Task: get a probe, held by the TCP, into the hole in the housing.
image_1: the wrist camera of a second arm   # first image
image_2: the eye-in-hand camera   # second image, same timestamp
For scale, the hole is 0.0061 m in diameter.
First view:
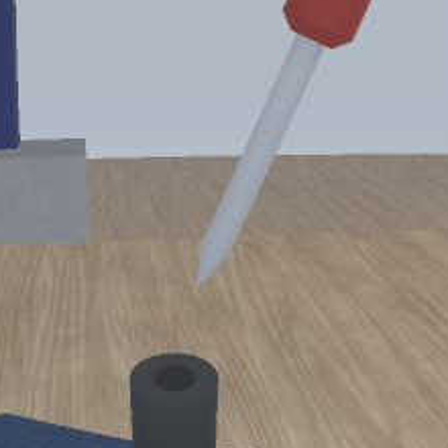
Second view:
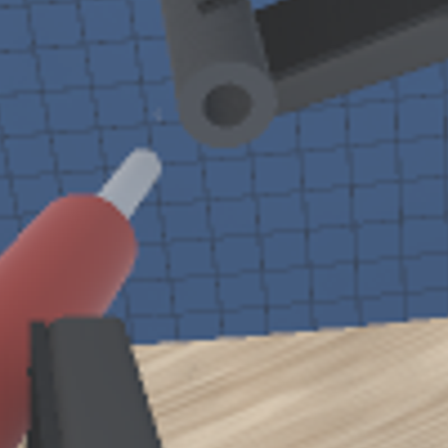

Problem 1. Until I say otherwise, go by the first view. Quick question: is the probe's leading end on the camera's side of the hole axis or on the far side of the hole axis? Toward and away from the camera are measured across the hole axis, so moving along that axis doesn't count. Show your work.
The first view: tip at [198, 284], hole at [174, 377]
The second view: tip at [151, 155], hole at [227, 105]
Let g be the gap along the axis, d the offset away from the first view's camera, and s the offset to the right in the first view
s ≈ 3.2 mm
In the first view it looks 12.9 mm out along the axis: 0.81 g + 0.58 d - 0.01 s = 12.9
In the second view it looks -9.7 mm across the axis (right is positive): -0.98 d - 0.22 s = -9.7
Solving: g = 9.4 mm, d = 9.2 mm
So: Far side

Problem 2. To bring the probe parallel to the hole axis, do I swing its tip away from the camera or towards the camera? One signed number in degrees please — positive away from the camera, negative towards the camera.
4

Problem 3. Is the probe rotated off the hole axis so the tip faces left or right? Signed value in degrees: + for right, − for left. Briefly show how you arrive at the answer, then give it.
Tip at [198, 284]
30 mm back along its center line: [289, 87]
If it were straight, that would be at [200, 70]
The difference has a component of 90.7 px right
At about 7.88 px/mm, that's 90.7 / 7.88 = 11.5 mm
Its rear end leans asin(11.5 / 30) = 23° that way, so its tip points left
So: -23
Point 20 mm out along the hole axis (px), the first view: [173, 243]
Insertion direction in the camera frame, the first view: [0.00, 0.92, 0.40]
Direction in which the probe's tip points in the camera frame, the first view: [-0.38, 0.87, 0.31]
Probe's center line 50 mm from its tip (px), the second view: [56, 281]
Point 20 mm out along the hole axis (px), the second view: [246, 195]
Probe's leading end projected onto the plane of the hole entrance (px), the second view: [146, 115]
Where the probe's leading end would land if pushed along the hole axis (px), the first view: [197, 340]

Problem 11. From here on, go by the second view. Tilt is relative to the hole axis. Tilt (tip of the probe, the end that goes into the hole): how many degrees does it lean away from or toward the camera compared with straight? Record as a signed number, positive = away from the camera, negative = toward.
21°

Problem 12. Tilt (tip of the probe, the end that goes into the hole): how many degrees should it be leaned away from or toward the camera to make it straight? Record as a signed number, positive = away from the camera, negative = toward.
-21°
